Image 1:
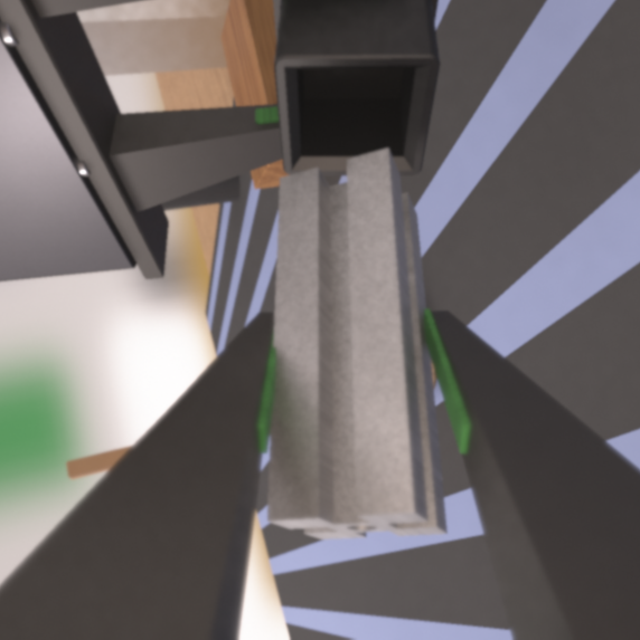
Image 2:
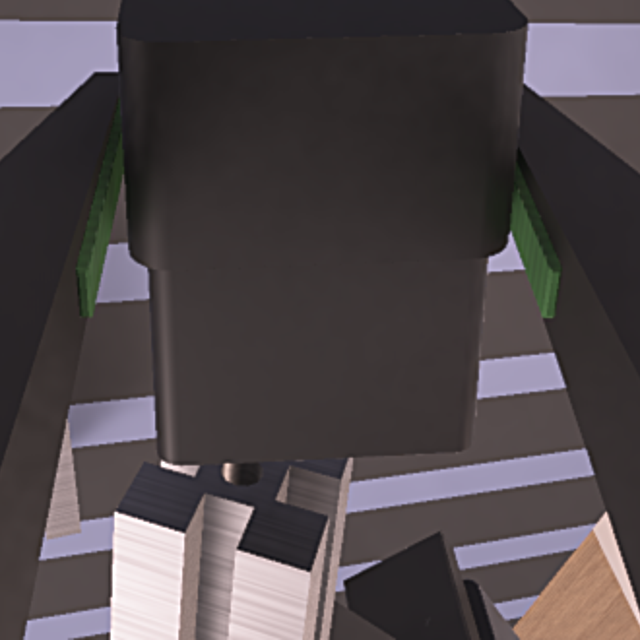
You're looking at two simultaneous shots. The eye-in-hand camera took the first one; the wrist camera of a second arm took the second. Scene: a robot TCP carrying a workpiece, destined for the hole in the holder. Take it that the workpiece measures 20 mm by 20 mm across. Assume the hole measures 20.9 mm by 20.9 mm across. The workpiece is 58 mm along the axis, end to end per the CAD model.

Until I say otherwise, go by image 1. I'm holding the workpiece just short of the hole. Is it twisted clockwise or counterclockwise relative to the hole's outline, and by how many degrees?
Counterclockwise, 21 degrees.
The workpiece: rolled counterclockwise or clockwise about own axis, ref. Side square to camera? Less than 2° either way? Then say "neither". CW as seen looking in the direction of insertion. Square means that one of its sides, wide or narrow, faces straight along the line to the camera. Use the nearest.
counterclockwise
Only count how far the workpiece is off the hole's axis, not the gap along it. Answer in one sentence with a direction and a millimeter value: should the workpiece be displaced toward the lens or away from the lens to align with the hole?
It should be displaced 6 mm toward the lens.
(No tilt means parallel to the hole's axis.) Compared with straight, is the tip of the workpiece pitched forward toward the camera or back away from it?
The tip is pitched forward toward the camera.
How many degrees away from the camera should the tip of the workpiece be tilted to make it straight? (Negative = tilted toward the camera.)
4°
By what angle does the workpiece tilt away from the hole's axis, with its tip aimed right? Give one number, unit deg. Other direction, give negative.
-1
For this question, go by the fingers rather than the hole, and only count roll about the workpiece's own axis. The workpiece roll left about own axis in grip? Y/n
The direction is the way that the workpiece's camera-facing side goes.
yes
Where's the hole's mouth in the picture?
(354, 123)
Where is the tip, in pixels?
(351, 197)
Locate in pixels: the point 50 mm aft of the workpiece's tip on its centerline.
(360, 467)
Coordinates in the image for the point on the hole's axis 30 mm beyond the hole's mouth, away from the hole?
(355, 249)
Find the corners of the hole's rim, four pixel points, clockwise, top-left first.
(296, 76), (416, 75), (404, 163), (300, 163)
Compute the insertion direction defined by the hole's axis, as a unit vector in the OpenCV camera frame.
[0.04, -0.85, 0.53]
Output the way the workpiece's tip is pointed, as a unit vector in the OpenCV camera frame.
[0.01, -0.88, 0.47]
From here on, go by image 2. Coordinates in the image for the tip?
(242, 470)
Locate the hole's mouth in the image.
(302, 362)
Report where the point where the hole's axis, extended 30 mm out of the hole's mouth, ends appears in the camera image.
(299, 588)
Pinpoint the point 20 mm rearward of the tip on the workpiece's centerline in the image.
(230, 611)
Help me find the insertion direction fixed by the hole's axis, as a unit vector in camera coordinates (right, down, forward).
[-0.01, -0.94, -0.35]
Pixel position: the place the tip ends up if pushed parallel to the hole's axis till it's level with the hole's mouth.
(241, 367)
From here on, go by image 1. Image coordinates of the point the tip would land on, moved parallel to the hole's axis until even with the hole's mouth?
(351, 147)
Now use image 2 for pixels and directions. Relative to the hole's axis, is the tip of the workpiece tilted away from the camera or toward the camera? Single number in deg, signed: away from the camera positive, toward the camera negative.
-1
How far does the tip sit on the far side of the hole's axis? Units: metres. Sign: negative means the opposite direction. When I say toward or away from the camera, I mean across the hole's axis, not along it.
-0.001
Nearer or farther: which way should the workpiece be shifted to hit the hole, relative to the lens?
Farther
